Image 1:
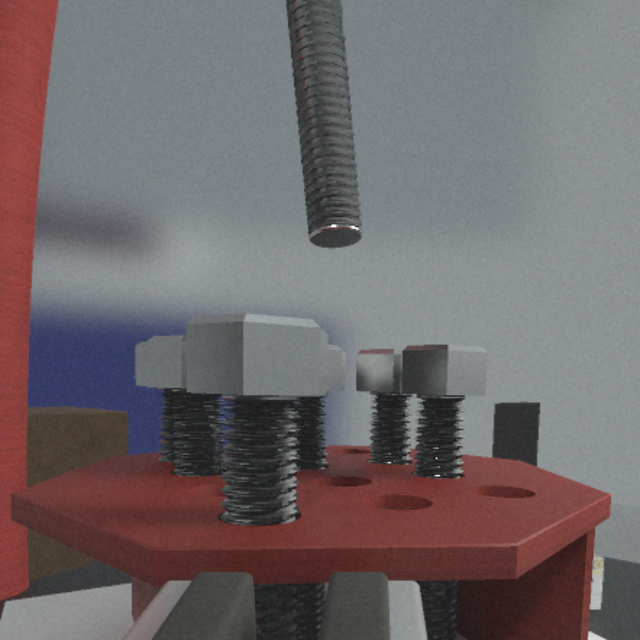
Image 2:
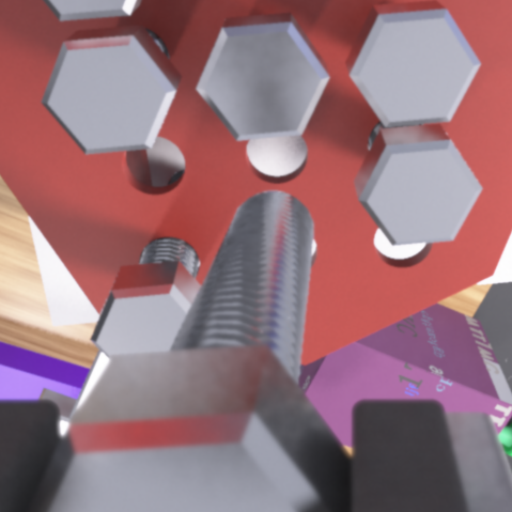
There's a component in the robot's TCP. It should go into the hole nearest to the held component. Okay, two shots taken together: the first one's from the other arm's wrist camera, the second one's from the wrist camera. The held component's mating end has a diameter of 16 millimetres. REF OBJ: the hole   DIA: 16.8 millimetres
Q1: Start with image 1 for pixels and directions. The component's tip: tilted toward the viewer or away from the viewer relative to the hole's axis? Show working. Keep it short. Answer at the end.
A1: If it were straight, the component would be seen about 104° from end-on
It's seen about 110° from end-on
Its rear end leans 110 - 104 = 6° away from the viewer, so its tip points toward the viewer
Answer: toward

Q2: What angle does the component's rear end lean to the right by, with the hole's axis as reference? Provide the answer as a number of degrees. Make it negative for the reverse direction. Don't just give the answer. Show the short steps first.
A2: Tip at [336, 239]
50 mm back along its center line: [319, 63]
If it were straight, that would be at [339, 52]
The difference has a component of 20.5 px to the left
At about 3.59 px/mm, that's 20.5 / 3.59 = 5.7 mm
Its rear end leans asin(5.7 / 50) = 7° that way, so its tip points to the right
Answer: -7

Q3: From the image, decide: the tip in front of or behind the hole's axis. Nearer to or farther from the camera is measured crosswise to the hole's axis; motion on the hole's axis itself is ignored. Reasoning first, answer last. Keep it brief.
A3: Image 1: tip at [336, 239], hole at [342, 481]
Image 2: tip at [273, 229], hole at [276, 154]
Let g be the gap along the axis, d the offset away from image 1's camera, and s the offset to the right in image 1
s ≈ -3.3 mm
In image 1 it looks 68.5 mm out along the axis: 0.98 g + 0.18 d = 68.5
In image 2 it looks 14.2 mm out along the axis: 0.32 g - 0.89 d + 0.32 s = 14.2
Solving: g = 68.5 mm, d = 7.5 mm
Answer: behind

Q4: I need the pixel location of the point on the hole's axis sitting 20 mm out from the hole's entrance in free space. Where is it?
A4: [344, 410]

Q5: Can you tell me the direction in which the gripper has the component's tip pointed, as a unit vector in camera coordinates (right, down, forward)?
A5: [0.09, 1.00, 0.00]

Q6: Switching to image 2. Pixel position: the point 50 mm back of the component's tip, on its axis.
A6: [243, 333]

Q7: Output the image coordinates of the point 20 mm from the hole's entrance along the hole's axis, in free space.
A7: [276, 180]

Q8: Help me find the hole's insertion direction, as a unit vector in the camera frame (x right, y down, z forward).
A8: [-0.07, -0.35, 0.93]

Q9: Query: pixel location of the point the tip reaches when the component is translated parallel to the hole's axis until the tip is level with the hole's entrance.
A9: [274, 125]

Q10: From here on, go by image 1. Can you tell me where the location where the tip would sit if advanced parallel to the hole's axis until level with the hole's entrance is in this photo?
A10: [331, 476]
